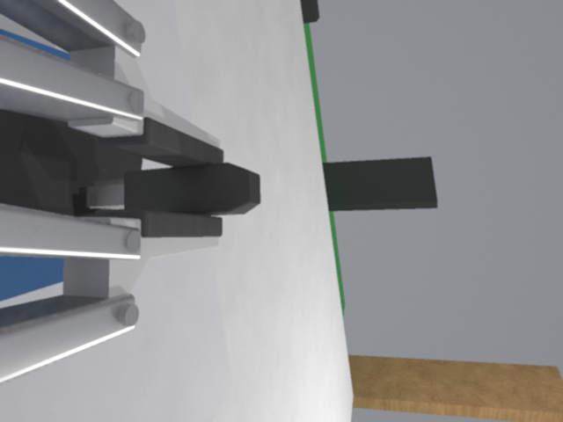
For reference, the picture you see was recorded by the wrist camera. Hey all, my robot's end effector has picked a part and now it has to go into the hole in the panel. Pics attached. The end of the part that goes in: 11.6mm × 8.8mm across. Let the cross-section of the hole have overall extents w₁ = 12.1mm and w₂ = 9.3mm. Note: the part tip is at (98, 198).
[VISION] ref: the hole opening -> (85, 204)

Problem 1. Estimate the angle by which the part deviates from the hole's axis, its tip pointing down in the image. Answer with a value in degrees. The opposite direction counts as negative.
1

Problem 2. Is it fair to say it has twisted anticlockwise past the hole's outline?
No

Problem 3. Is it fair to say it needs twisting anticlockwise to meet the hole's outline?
Yes

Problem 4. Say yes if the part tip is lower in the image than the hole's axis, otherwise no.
No

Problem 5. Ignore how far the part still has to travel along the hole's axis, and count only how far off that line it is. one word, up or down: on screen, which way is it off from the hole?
up

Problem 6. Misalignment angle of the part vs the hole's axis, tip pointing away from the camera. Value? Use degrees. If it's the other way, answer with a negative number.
3

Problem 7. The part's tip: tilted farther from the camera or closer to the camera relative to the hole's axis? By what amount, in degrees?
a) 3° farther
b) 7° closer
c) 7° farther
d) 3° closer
a

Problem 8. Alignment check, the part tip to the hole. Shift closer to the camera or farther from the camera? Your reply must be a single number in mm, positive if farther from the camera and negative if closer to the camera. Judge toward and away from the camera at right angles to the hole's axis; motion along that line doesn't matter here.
0.4
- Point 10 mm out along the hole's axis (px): (111, 203)
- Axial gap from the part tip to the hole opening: 5.5 mm
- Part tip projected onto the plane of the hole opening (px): (84, 199)
